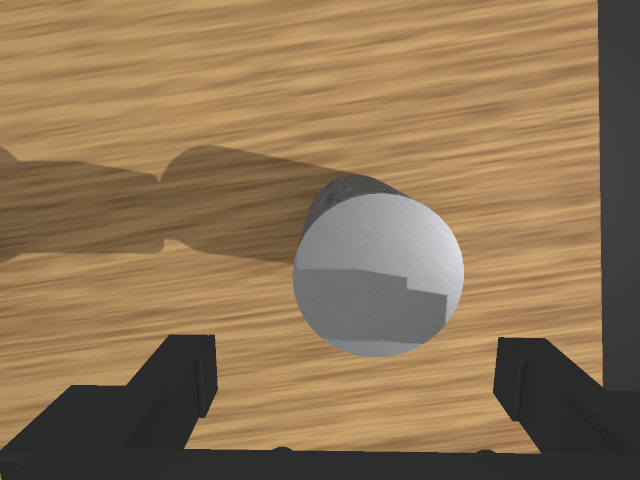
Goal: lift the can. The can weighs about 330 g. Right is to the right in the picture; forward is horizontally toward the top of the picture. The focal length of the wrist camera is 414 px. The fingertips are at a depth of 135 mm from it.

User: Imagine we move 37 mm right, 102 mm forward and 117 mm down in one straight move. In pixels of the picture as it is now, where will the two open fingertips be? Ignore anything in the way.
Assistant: (327, 88) and (493, 88)

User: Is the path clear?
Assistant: Yes

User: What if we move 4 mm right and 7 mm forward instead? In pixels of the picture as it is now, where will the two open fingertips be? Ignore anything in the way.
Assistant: (228, 342) and (509, 345)

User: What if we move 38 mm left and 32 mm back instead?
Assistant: (110, 444) and (374, 448)
